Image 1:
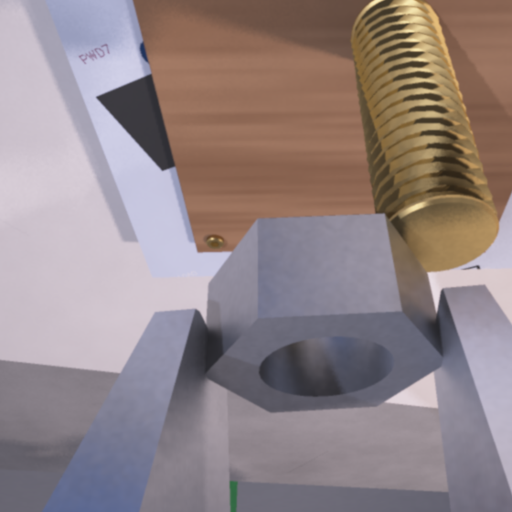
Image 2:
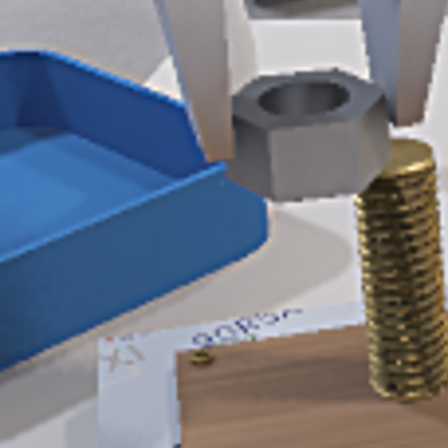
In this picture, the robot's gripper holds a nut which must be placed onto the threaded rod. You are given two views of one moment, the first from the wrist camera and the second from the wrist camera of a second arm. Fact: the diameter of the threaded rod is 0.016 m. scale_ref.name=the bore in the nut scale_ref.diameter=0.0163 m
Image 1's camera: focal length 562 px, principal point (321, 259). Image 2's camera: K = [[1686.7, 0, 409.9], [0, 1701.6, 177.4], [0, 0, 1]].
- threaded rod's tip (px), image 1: (439, 240)
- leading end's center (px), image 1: (319, 276)
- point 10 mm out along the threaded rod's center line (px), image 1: (454, 305)
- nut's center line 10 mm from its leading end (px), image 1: (324, 342)
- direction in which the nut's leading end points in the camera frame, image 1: [-0.07, -0.80, 0.59]
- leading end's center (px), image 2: (309, 169)
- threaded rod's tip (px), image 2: (392, 153)
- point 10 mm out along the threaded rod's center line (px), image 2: (388, 102)
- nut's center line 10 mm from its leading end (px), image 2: (305, 117)
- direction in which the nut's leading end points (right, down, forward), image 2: [0.05, 0.91, 0.42]
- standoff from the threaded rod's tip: 0.15 cm
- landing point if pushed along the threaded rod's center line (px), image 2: (310, 177)
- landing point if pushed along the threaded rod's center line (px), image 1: (318, 267)
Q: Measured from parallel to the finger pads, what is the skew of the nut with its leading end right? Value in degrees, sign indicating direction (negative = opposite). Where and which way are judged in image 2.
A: -1.3
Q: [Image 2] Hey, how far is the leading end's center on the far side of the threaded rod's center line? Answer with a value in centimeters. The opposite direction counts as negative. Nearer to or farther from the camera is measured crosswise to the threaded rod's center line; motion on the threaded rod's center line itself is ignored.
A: -0.70
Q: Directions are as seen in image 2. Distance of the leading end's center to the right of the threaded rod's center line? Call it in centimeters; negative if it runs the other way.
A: -1.50
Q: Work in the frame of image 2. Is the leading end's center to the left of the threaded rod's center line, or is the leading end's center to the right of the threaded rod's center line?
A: left
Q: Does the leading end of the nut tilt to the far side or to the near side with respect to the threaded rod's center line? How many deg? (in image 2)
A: near side, 0.1 degrees
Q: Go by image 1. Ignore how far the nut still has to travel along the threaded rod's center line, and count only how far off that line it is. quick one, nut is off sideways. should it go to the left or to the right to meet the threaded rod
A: to the right
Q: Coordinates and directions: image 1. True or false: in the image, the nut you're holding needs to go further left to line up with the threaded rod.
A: False
